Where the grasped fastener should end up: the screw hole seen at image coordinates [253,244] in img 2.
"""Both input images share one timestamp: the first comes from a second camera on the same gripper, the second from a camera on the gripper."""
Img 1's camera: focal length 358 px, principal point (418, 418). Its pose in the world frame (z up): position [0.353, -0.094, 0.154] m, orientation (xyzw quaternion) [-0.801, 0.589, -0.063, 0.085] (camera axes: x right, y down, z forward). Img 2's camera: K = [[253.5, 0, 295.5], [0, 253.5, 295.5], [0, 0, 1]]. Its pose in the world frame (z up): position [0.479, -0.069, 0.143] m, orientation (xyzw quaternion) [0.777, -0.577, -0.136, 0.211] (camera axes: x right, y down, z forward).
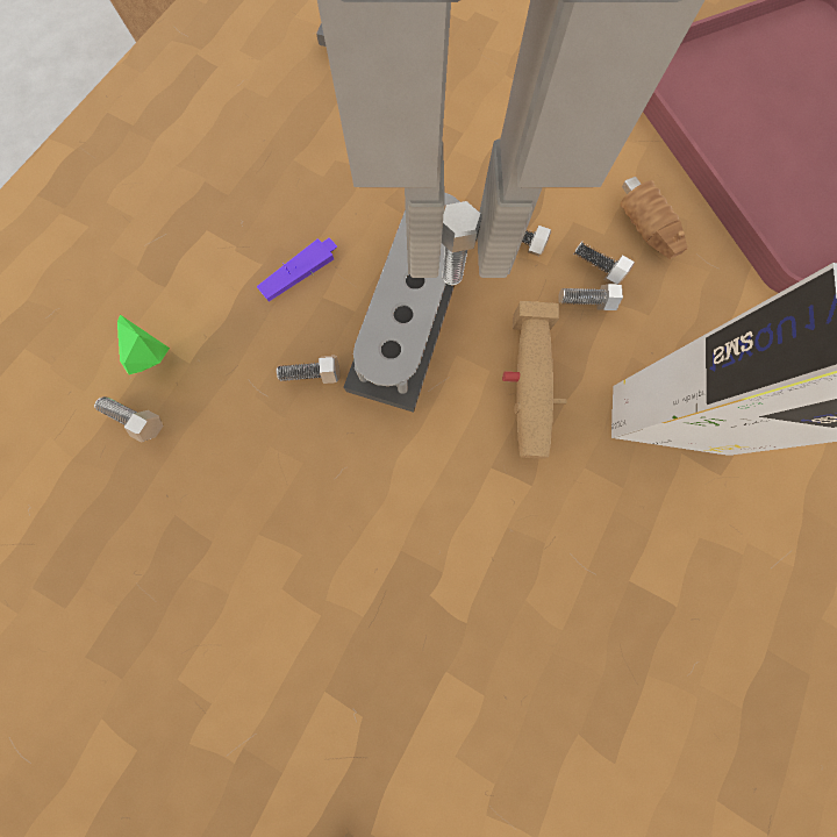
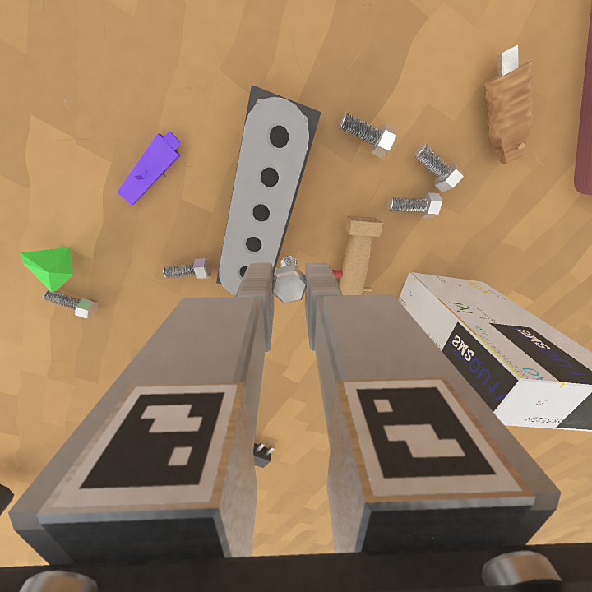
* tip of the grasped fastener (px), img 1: (452, 276)
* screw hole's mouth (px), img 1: (403, 313)
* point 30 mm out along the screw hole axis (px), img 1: (400, 274)
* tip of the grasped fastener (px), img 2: (288, 263)
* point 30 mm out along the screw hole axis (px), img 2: (246, 264)
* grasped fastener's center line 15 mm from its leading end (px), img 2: (289, 274)
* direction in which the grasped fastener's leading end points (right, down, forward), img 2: [-0.03, -0.44, 0.90]
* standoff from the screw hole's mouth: 28.4 mm
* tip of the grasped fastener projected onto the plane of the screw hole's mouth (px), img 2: (288, 244)
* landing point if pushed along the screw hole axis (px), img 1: (446, 313)

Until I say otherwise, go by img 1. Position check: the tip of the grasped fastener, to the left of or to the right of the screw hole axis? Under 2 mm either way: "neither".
right

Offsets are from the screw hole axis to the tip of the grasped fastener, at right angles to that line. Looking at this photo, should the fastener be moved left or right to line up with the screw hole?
It should be moved left.

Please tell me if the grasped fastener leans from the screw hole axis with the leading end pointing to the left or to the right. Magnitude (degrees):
0°
